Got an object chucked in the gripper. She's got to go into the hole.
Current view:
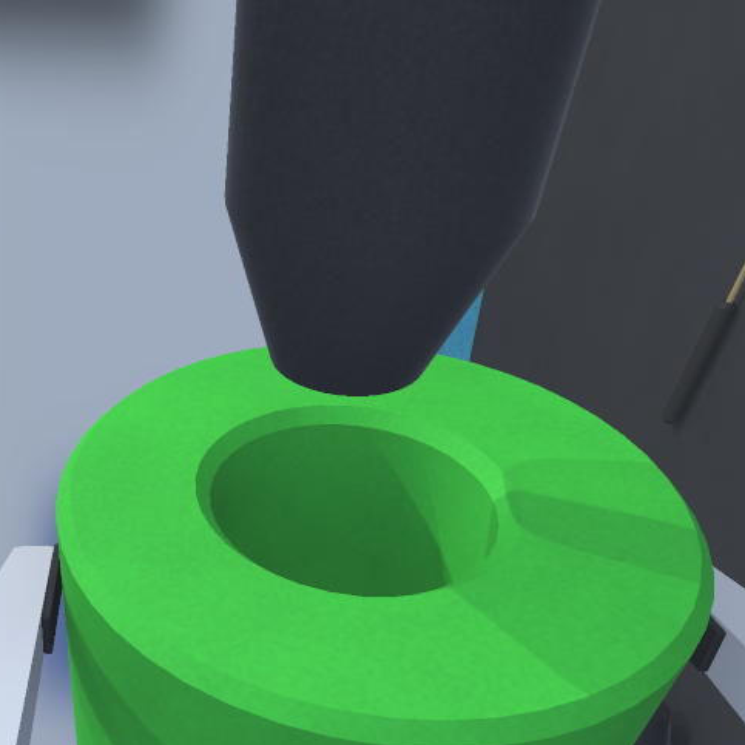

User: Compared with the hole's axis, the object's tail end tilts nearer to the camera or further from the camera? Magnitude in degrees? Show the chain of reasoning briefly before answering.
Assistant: Leading end at (346, 357)
30 mm back along its center line: (395, 79)
If it were straight, that would be at (395, 79)
The difference has a component of 0.0 px further from the camera
At about 2.64 px/mm, that's 0.0 / 2.64 = 0.0 mm
Its tail end leans asin(0.0 / 30) = 0° that way
Final answer: 0°

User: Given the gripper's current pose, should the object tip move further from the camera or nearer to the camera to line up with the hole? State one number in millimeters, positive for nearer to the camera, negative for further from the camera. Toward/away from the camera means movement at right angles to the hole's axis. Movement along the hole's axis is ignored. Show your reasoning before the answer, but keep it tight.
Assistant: Leading end at (346, 357), hole at (351, 488)
Gap along the axis ≈ 15.8 mm
Pushed straight in, it lands at (327, 463)
Its miss has a component of 20.5 px further from the camera
Scale that way ≈ 4.48 px/mm
Offset = 20.5 / 4.48 = 4.6 mm
Final answer: +4.6

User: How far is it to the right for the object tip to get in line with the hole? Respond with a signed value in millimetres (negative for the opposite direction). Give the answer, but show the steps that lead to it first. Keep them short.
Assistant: Leading end at (346, 357), hole at (351, 488)
Gap along the axis ≈ 15.8 mm
Pushed straight in, it lands at (327, 463)
Its miss has a component of 28.5 px to the left
Scale that way ≈ 7.94 px/mm
Offset = 28.5 / 7.94 = 3.6 mm
Final answer: +3.6
